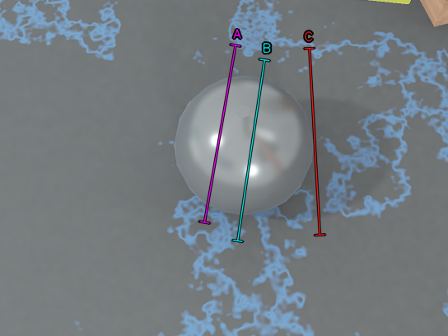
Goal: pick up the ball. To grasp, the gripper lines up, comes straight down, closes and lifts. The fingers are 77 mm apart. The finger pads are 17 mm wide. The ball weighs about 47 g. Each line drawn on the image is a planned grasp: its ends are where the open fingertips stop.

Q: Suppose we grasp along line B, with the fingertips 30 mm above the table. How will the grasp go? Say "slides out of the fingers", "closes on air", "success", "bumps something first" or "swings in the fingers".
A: success
